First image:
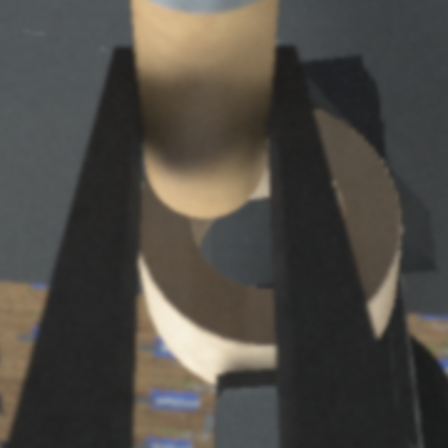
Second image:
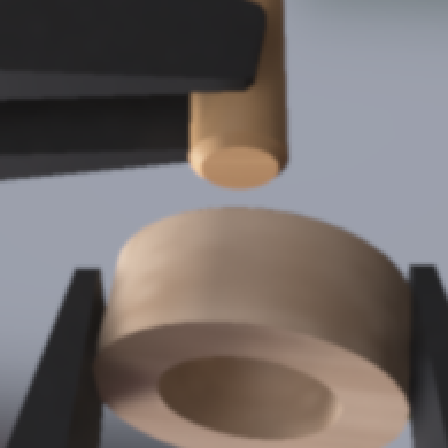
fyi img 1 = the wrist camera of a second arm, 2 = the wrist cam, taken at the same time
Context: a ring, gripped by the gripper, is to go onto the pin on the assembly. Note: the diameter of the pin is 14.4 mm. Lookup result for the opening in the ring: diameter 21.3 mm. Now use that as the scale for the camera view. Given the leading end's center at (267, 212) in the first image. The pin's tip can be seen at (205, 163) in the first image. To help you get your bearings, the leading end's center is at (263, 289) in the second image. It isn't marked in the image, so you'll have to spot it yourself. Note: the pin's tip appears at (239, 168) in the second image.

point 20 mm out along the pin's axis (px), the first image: (205, 228)
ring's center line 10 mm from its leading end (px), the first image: (268, 249)
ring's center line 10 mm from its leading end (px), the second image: (253, 365)
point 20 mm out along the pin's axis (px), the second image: (239, 298)
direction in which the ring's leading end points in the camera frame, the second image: [0.12, -0.71, 0.69]
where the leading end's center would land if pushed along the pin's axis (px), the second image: (261, 134)
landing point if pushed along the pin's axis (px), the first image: (274, 138)

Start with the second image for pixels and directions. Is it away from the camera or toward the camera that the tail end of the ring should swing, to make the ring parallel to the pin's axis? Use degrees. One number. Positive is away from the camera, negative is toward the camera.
3

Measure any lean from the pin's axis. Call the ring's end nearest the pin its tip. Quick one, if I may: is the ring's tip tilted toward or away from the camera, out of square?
Away

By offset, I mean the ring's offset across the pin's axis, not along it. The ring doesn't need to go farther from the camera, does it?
Yes, it does.

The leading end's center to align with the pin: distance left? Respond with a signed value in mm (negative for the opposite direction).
3

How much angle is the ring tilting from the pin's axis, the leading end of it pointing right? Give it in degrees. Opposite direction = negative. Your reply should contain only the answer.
8

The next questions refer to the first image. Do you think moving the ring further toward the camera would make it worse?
No

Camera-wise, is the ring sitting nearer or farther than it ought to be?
farther
